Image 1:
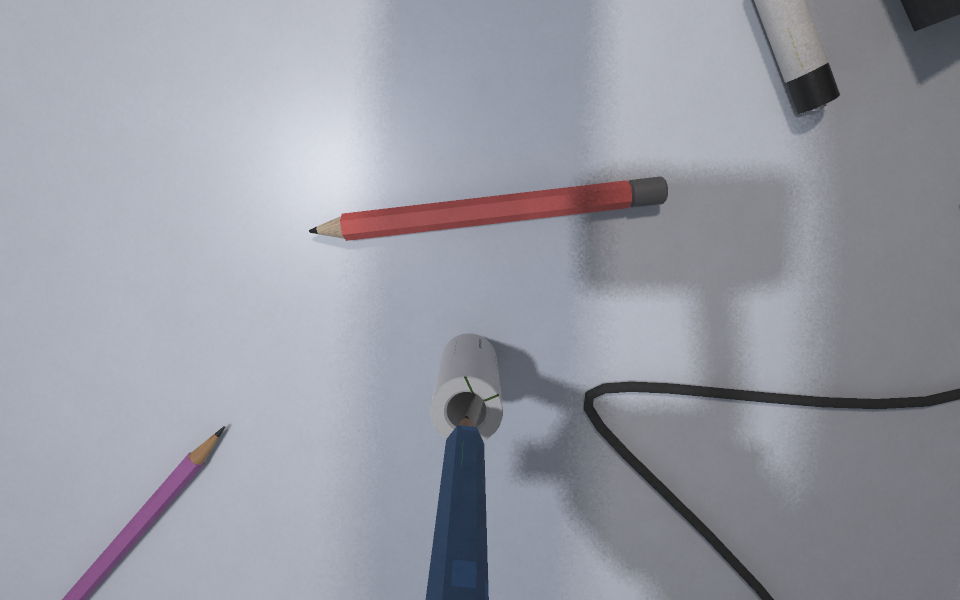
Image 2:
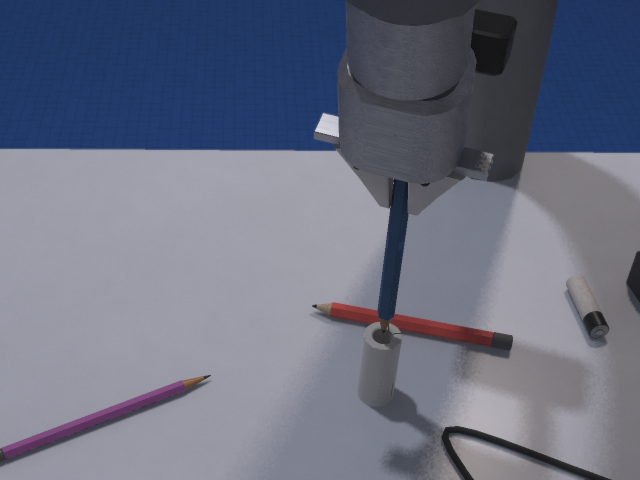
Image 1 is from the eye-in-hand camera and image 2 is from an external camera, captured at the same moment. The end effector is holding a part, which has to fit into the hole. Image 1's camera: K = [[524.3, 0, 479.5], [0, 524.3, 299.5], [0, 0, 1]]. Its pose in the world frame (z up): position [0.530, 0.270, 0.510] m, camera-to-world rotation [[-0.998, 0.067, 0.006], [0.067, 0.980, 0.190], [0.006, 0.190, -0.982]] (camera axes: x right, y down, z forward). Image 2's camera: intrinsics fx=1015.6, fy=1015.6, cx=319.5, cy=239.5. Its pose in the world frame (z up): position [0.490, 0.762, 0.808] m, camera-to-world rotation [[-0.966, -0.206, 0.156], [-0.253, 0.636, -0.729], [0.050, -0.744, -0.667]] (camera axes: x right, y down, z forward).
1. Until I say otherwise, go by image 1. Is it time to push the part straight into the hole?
Yes. It's lined up and straight, so push it straight in.
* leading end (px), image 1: (466,417)
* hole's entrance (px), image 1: (466,411)
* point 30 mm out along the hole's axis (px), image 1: (464,457)
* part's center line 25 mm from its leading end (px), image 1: (464,455)
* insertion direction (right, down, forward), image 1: [-0.01, -0.19, 0.98]
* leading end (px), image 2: (383,332)
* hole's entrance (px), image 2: (383,335)
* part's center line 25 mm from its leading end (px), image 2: (387,304)
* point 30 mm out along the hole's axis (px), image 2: (387,300)
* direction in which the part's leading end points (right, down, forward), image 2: [-0.05, 0.74, 0.67]
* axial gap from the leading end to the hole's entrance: 2.9 mm
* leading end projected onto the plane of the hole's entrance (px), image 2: (382,336)
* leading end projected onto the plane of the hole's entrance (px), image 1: (466,413)
